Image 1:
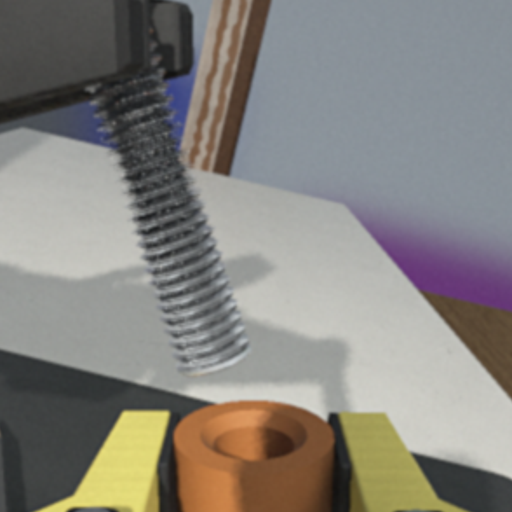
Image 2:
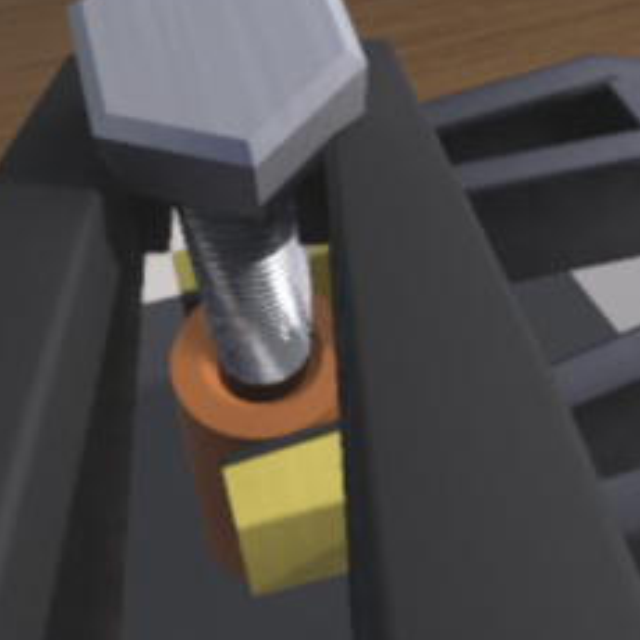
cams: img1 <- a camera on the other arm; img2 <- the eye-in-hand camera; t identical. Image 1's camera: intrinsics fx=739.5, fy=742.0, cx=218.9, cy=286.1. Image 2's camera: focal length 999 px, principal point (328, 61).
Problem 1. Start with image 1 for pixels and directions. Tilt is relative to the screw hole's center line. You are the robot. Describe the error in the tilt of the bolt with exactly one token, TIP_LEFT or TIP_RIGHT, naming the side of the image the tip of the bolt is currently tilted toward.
TIP_RIGHT
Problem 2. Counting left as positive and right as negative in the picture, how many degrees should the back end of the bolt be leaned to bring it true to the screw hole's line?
-16.3°
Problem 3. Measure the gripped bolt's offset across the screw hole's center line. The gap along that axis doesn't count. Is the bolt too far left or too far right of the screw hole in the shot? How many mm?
Left, 6 mm
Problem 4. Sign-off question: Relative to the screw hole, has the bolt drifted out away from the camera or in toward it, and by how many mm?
Out away from the camera, 1 mm
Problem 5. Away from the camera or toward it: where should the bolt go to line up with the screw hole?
Toward it
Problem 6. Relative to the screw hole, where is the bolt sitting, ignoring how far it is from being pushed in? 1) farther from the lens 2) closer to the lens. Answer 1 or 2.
1
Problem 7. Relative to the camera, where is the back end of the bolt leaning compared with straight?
Away from the camera
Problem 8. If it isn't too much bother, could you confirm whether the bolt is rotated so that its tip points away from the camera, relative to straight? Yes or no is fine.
No
